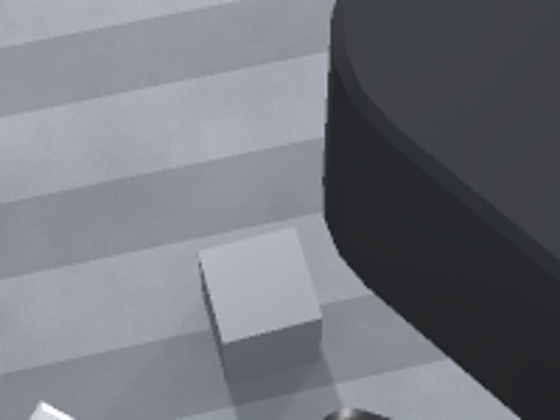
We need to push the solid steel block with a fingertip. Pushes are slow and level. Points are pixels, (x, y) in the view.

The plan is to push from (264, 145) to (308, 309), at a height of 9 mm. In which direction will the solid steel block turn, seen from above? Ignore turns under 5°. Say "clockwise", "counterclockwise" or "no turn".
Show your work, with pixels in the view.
In the view, it goes mostly down.
The center of mass is at (260, 307). Projected to the push's height, it's at (260, 317).
The push's line passes right of the center of mass.
Pushing down, right of the center of mass, turns it clockwise.
Answer: clockwise
